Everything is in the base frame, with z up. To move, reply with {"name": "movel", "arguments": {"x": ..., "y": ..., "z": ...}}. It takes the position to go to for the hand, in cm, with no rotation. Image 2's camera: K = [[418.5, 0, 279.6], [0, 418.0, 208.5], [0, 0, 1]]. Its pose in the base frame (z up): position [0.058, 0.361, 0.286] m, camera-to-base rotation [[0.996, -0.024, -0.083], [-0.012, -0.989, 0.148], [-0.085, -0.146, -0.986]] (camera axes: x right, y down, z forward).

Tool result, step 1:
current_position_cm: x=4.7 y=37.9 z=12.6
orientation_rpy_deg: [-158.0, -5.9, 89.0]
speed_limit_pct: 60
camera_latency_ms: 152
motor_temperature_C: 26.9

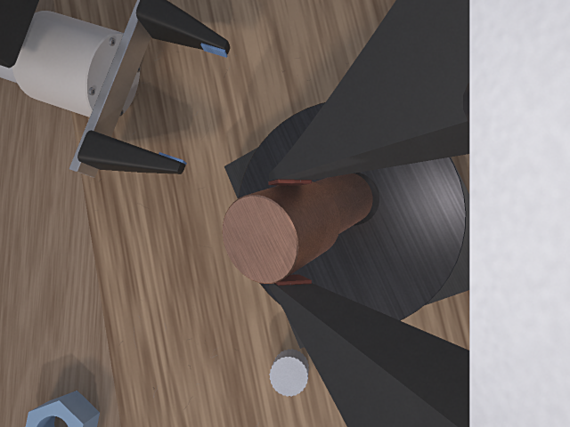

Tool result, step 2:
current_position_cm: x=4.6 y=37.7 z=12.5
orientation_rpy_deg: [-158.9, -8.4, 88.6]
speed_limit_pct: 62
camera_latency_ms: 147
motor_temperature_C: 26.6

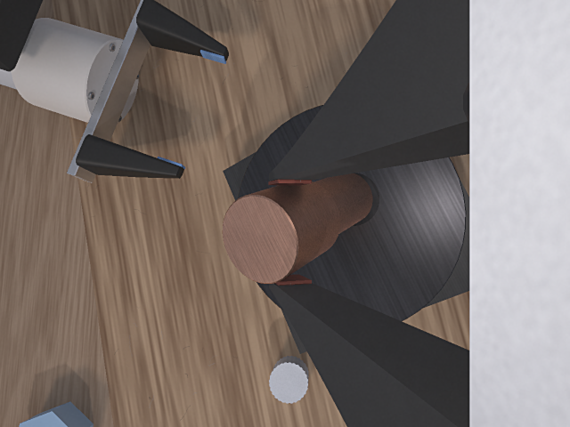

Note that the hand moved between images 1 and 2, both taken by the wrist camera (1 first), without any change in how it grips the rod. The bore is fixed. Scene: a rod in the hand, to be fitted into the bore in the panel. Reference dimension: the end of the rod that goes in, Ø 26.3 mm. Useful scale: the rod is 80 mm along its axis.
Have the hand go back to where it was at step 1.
{"name": "movel", "arguments": {"x": 4.7, "y": 37.9, "z": 12.6}}
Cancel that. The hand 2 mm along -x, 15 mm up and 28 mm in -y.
{"name": "movel", "arguments": {"x": 4.4, "y": 34.9, "z": 14.0}}
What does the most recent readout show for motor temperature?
26.6 C
